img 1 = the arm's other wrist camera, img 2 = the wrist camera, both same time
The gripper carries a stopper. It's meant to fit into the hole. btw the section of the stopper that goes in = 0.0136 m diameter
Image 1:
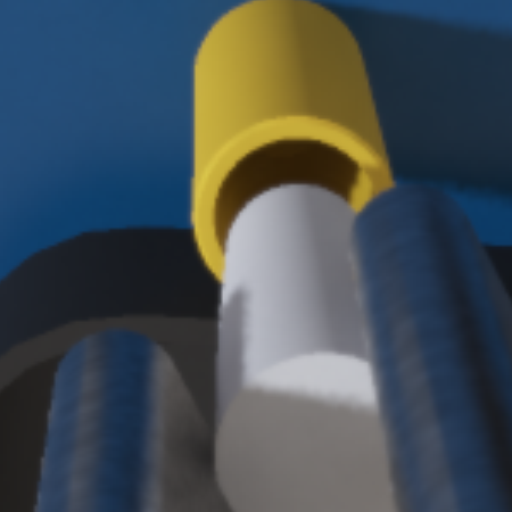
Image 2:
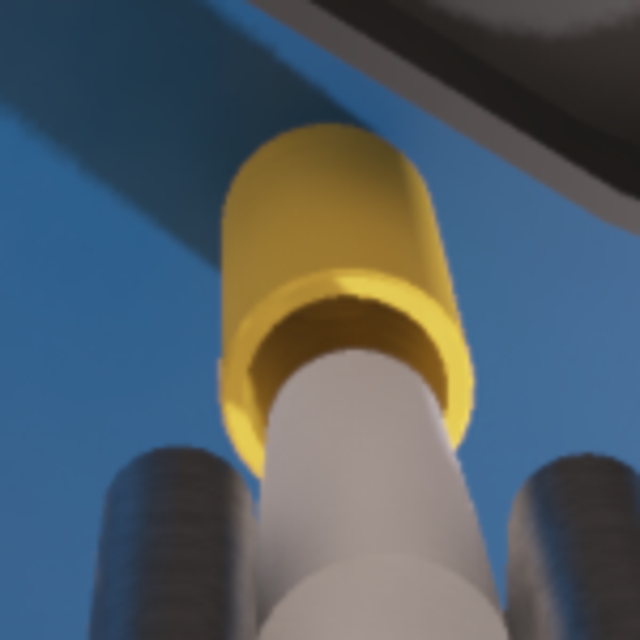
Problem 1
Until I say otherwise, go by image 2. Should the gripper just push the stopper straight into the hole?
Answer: Yes. It's lined up and straight, so slide it straight in.
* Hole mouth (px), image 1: (296, 216)
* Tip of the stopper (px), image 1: (297, 252)
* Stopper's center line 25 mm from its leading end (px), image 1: (321, 448)
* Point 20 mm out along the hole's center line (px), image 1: (312, 353)
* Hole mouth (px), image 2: (347, 392)
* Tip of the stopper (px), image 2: (355, 434)
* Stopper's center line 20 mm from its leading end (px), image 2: (375, 615)
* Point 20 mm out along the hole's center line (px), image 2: (365, 558)
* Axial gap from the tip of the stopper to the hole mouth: 5.6 mm
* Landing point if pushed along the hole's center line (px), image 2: (350, 392)
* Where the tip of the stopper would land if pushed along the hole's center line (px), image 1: (293, 217)
